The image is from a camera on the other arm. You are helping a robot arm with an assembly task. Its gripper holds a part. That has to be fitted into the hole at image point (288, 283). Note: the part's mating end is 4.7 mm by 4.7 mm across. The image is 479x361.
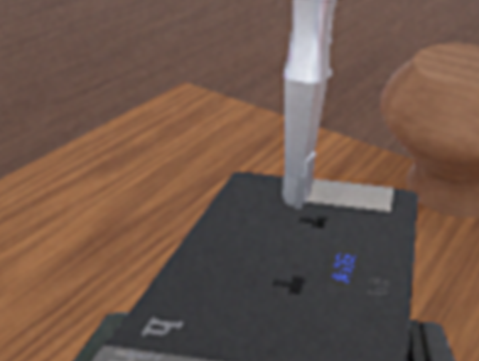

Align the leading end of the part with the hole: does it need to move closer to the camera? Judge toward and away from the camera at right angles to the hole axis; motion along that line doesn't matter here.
Yes

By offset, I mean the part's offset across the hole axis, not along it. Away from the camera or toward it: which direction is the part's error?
Away from the camera.

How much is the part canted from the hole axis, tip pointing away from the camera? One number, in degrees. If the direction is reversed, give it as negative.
-2

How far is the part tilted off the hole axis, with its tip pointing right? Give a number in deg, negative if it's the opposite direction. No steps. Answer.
-1

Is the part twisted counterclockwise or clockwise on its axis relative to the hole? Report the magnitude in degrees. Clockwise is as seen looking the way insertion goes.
Can't tell exactly from this view: probably between 17° clockwise and 21° counterclockwise. I'd look again from closer, or from another side.

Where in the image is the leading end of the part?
(294, 204)

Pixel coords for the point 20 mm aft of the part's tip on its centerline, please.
(305, 94)

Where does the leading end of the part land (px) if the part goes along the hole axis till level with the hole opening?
(291, 252)
